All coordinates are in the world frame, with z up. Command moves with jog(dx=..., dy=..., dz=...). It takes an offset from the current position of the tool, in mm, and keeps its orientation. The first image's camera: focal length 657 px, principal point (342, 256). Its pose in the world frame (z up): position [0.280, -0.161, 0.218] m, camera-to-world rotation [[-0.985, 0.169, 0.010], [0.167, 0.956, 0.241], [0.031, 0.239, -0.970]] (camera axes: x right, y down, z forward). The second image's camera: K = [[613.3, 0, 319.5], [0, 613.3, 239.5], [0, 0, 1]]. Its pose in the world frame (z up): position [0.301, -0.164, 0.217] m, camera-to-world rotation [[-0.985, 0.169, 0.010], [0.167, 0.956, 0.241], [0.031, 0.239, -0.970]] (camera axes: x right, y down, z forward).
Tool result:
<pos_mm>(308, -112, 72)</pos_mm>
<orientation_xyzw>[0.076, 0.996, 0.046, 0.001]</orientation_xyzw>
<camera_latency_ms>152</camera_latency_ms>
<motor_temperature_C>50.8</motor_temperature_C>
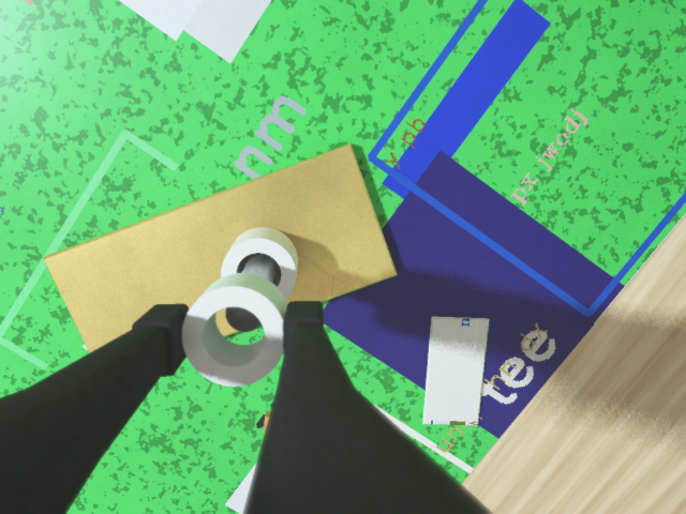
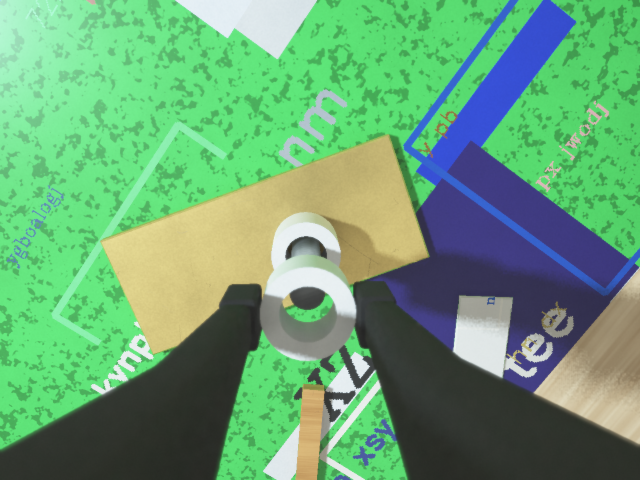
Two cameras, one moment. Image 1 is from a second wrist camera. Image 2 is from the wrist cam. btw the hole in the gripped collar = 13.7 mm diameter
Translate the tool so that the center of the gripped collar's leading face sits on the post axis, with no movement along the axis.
jog(dx=0, dy=0, dz=0)
